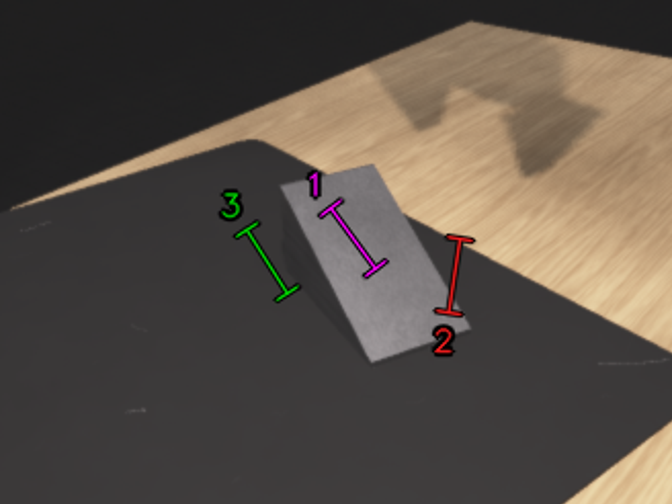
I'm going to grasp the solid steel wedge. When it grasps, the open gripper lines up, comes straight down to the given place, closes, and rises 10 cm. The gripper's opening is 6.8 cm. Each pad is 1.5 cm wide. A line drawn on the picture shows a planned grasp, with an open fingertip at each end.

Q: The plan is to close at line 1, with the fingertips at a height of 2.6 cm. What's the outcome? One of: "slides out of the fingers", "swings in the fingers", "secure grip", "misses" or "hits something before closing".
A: slides out of the fingers
